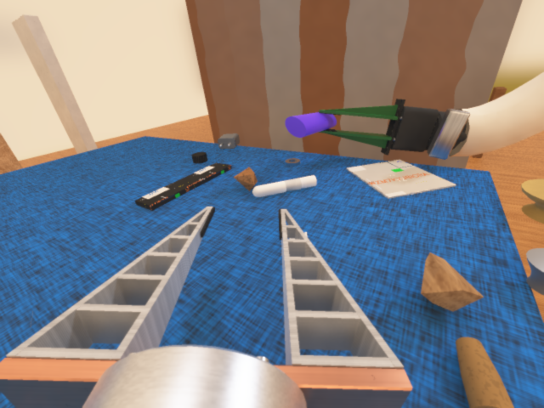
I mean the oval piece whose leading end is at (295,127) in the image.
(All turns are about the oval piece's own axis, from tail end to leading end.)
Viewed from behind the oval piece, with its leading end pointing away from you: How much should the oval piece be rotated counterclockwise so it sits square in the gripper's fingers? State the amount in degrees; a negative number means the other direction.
-26
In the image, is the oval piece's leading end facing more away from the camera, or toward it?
toward
